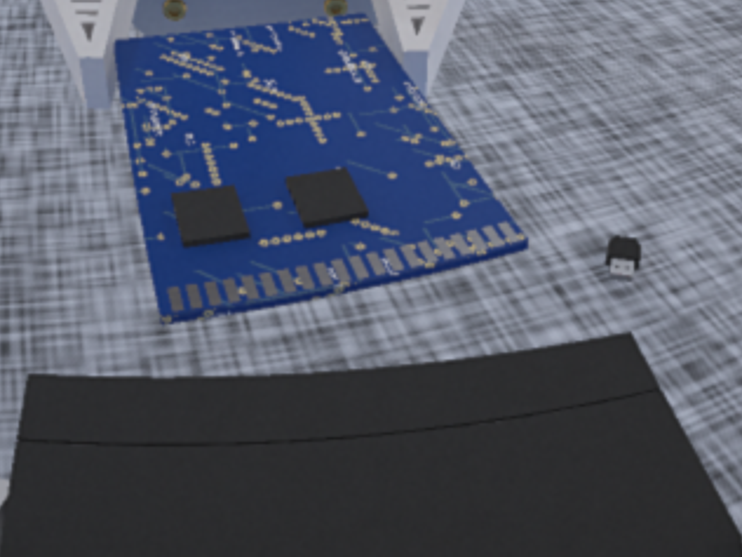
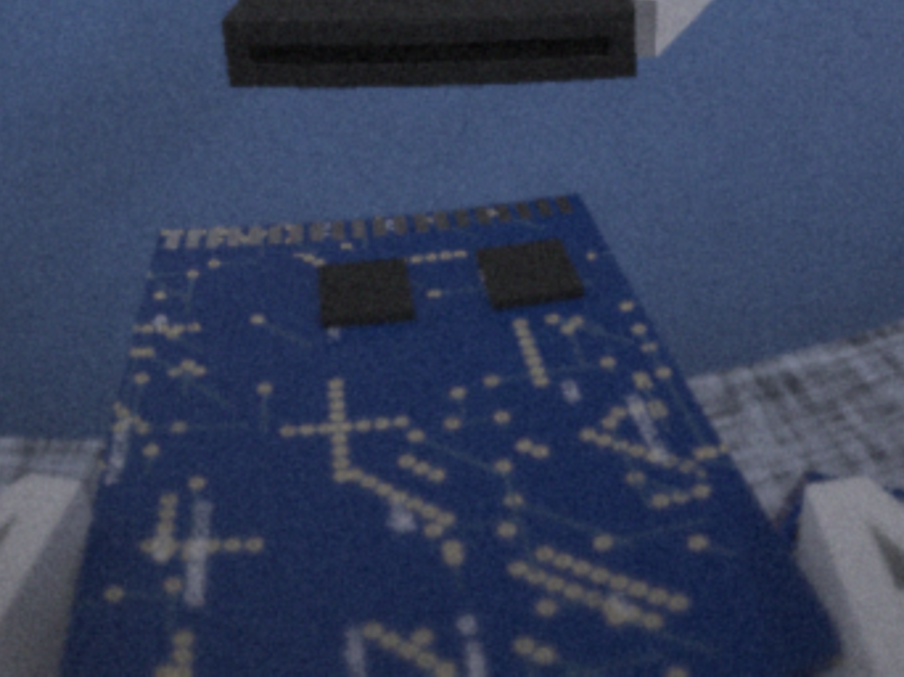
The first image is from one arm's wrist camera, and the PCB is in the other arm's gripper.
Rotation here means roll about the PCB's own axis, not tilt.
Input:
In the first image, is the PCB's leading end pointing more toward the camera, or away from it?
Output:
toward
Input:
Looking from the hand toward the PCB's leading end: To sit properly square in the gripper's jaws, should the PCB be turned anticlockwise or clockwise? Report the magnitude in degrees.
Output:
0 deg
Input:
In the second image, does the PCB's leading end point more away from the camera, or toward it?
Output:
away
